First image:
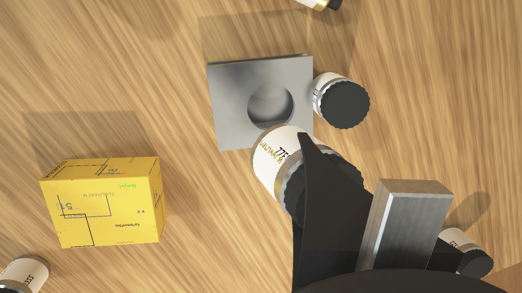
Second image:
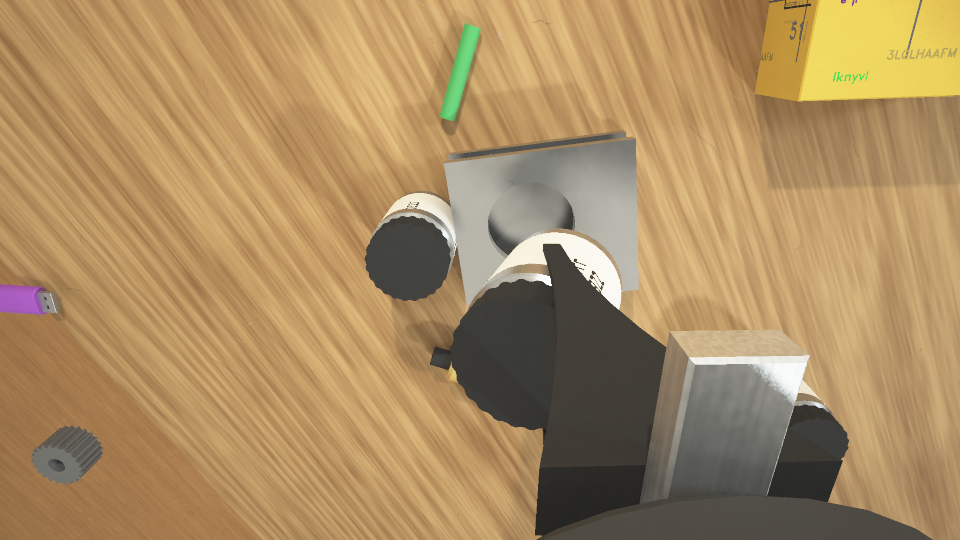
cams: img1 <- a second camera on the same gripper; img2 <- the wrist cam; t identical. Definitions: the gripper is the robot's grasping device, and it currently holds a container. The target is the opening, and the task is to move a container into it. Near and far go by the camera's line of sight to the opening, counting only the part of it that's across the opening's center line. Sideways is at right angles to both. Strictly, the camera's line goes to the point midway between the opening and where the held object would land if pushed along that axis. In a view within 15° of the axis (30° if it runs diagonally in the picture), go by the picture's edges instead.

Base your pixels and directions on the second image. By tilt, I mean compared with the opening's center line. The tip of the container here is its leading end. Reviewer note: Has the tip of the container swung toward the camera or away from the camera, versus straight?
The tip has swung 5° away from the camera.

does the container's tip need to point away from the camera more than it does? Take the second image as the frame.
no

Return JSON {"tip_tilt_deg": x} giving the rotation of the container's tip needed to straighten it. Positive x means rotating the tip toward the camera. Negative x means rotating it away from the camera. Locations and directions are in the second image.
{"tip_tilt_deg": 5}

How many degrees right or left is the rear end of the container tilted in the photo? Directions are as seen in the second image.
16° left.

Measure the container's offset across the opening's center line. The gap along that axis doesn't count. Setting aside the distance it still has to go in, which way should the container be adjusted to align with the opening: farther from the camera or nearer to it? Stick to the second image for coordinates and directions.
Farther

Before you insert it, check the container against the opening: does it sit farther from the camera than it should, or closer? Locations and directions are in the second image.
Closer

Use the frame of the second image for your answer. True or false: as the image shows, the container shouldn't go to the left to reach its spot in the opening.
False

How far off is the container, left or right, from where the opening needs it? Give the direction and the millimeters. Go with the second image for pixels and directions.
8.2 mm right
